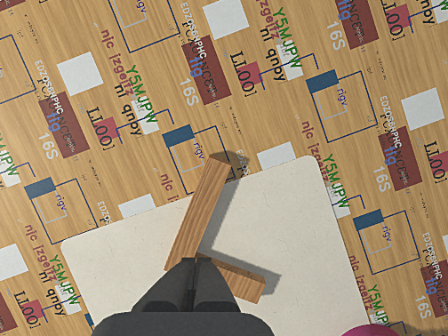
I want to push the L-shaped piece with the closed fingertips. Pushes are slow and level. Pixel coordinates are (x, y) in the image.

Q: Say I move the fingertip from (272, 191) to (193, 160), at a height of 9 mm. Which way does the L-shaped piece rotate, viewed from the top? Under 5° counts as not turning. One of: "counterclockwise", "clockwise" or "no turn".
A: counterclockwise

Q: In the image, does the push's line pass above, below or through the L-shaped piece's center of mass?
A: Above it

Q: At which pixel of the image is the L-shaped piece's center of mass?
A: (208, 240)

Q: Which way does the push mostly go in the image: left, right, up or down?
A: left
